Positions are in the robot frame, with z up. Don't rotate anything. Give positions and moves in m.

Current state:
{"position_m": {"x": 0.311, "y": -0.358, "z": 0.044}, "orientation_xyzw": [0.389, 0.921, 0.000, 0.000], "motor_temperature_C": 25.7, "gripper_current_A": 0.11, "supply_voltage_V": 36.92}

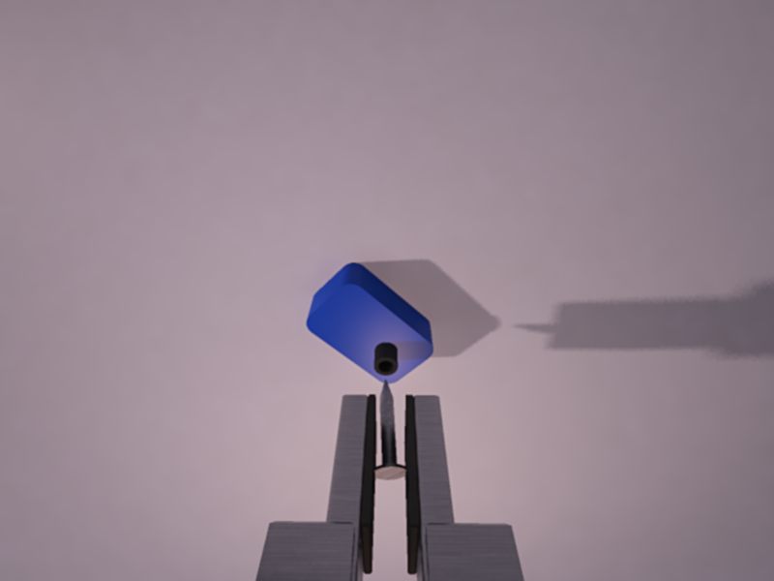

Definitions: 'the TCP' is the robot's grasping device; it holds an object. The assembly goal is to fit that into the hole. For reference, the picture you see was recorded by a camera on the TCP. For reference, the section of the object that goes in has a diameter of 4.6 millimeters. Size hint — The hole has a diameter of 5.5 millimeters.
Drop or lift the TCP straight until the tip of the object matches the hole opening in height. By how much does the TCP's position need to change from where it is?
{"x": 0.000, "y": 0.000, "z": -0.005}
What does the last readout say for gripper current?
0.11 A
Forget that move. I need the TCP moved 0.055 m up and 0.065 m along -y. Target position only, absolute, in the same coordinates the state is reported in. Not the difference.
{"x": 0.311, "y": -0.423, "z": 0.099}
